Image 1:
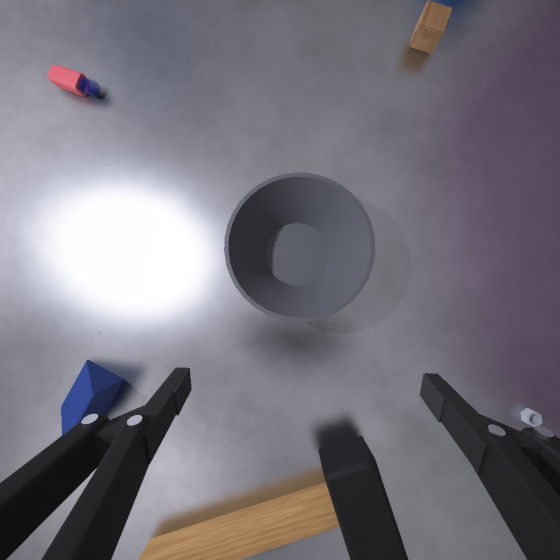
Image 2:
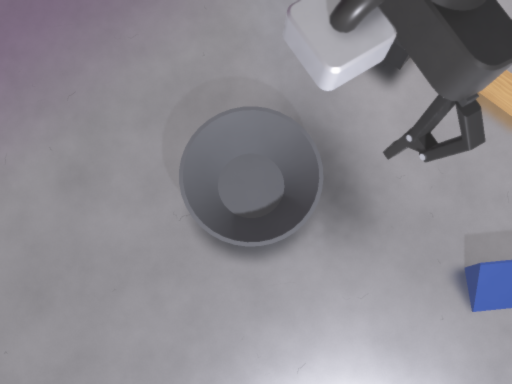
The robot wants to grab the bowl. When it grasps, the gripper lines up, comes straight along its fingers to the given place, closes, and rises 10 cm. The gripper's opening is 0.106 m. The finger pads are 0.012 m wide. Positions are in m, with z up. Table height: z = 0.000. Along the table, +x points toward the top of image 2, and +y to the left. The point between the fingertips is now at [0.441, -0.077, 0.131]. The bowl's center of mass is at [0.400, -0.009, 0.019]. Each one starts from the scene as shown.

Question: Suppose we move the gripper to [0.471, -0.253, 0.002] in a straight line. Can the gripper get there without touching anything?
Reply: No

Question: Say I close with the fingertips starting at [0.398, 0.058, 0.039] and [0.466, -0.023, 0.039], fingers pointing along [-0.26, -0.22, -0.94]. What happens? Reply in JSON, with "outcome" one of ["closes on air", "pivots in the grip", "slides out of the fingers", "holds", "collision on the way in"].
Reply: {"outcome": "slides out of the fingers"}
